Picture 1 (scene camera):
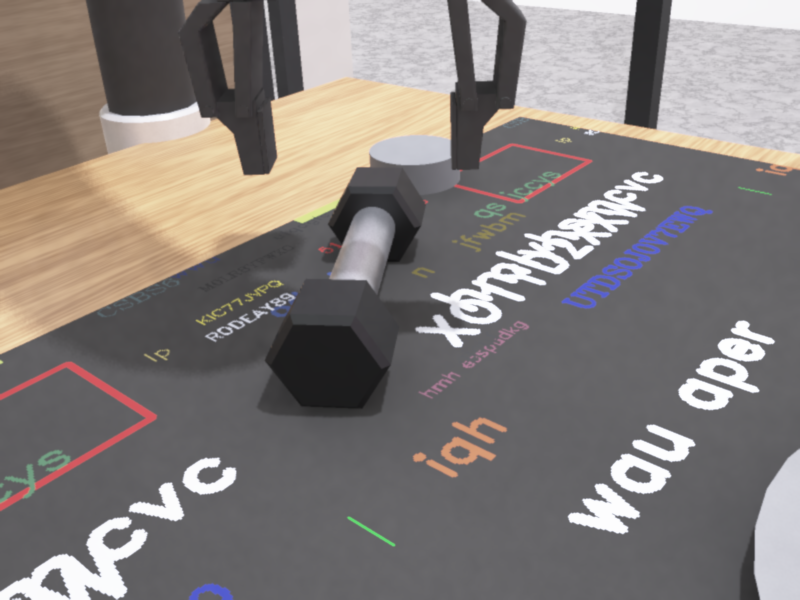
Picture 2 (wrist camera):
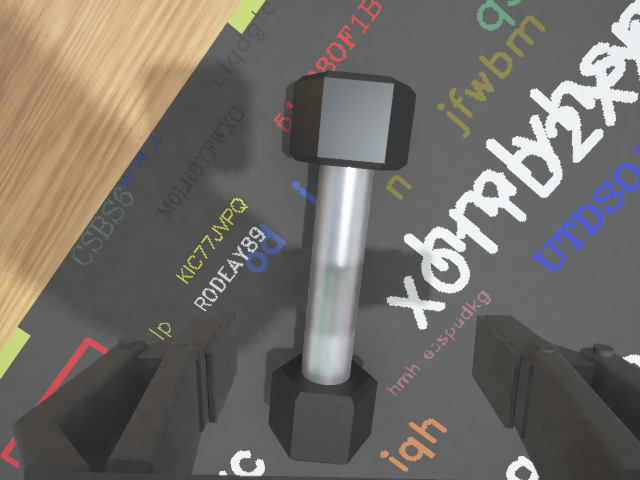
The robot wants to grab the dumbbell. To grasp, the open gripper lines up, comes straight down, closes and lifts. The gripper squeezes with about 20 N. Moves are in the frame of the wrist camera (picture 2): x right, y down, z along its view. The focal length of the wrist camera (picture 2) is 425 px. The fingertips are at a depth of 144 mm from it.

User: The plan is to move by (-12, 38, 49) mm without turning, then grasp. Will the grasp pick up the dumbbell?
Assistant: No.

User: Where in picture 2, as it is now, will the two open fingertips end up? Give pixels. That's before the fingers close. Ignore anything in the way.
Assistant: (232, 399) and (408, 402)

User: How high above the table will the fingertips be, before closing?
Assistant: 40 mm

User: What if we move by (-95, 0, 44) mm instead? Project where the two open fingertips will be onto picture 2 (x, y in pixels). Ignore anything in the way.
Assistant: (40, 318) and (221, 320)

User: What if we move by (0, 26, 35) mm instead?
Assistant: (253, 383) and (443, 386)

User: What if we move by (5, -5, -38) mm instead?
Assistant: (226, 356) and (549, 361)

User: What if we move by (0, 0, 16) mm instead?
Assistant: (244, 331) and (458, 334)
